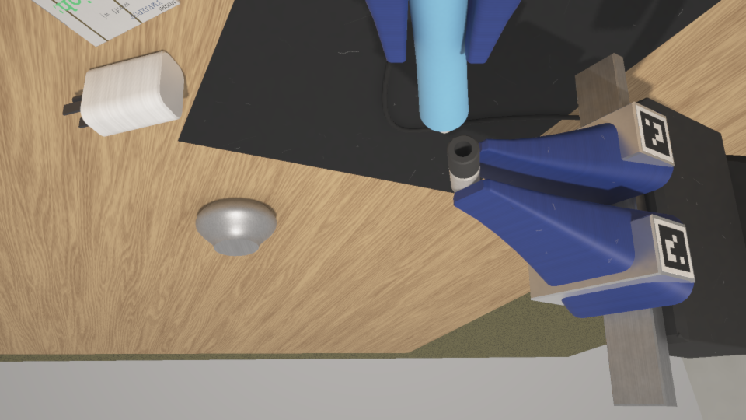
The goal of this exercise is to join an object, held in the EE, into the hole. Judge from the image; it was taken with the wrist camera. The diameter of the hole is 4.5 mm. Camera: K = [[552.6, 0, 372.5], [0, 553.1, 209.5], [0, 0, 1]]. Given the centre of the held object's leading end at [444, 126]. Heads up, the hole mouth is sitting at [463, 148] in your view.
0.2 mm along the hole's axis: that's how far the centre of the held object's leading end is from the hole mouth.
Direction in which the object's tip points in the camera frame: [0.14, 0.34, 0.93]
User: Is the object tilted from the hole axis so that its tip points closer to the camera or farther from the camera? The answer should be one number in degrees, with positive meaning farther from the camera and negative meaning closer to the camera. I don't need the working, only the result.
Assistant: 0
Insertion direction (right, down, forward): [0.18, 0.34, 0.92]
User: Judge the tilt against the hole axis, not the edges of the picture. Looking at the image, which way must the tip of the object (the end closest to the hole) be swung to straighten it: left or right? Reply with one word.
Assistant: right
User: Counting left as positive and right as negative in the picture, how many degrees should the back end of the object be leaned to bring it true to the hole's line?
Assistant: 2°
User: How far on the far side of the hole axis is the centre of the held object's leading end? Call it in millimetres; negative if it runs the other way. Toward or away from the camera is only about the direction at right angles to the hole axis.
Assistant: 6.7
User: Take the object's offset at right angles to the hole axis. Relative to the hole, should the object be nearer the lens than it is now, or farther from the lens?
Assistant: Nearer
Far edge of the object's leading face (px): [444, 120]
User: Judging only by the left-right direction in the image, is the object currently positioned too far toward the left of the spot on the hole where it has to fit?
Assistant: Yes
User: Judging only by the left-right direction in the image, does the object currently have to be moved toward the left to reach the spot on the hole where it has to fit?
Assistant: No
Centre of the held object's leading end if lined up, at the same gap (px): [463, 148]
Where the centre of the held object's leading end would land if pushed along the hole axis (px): [444, 127]
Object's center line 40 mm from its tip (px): [439, 24]
